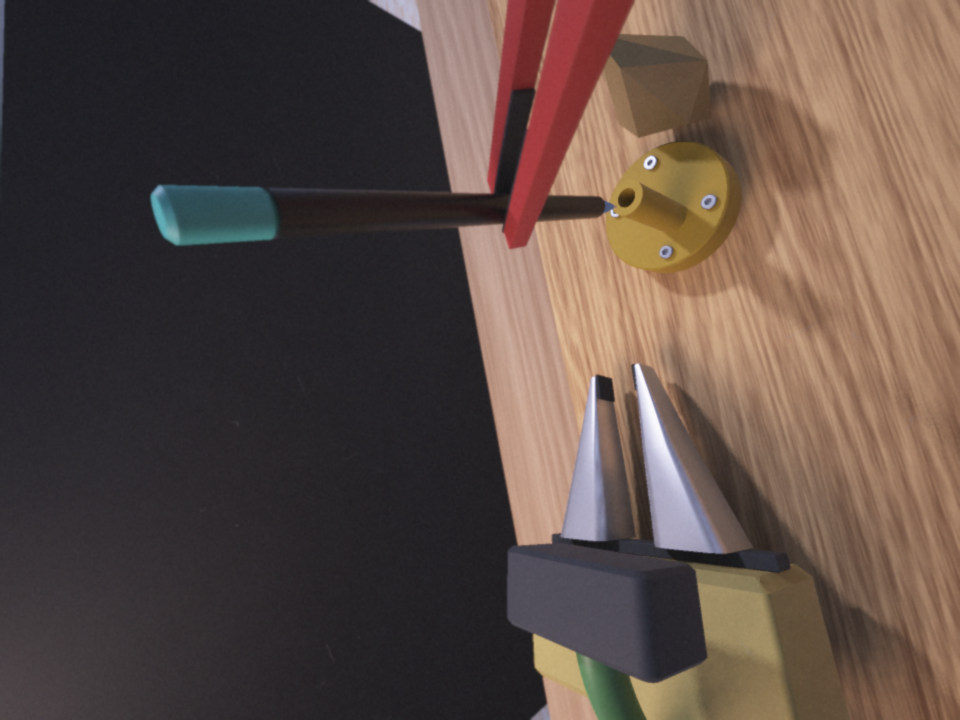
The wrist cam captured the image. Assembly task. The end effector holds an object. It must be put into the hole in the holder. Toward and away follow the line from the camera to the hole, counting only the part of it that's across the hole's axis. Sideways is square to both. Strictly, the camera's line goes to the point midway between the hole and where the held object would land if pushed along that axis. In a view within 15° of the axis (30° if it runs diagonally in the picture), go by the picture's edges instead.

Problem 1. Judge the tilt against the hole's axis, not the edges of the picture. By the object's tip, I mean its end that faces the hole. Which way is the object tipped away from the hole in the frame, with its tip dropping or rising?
rising
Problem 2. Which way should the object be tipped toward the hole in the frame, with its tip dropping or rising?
dropping
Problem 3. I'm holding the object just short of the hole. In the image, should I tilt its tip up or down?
Down
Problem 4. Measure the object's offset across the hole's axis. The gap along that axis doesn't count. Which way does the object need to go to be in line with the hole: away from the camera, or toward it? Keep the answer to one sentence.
It needs to go away from the camera.
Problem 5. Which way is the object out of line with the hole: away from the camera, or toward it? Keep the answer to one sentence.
It is out of line toward the camera.
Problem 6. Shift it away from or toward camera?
Away
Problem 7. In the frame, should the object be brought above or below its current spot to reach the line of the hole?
Above
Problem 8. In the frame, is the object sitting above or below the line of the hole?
Below
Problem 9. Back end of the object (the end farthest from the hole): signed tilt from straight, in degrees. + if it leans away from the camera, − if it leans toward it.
-13°
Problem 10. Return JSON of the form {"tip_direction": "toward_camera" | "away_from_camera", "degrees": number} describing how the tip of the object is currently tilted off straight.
{"tip_direction": "away_from_camera", "degrees": 13}
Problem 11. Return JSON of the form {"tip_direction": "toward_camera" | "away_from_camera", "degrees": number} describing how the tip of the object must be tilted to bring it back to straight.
{"tip_direction": "toward_camera", "degrees": 13}
